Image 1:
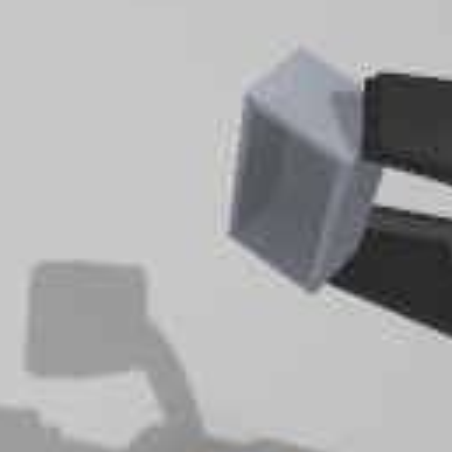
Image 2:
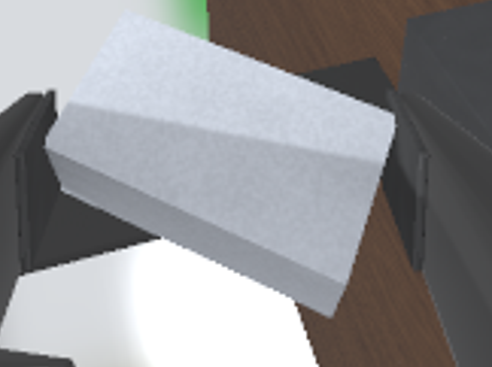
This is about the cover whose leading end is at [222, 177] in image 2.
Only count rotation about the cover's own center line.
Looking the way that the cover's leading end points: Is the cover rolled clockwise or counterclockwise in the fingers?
Clockwise
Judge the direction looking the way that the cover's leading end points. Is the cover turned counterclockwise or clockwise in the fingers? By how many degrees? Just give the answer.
Clockwise, 24°
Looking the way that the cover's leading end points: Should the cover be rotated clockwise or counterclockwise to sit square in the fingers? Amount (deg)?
Counterclockwise, 24°
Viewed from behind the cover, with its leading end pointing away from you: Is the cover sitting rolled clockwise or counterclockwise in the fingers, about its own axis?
Clockwise
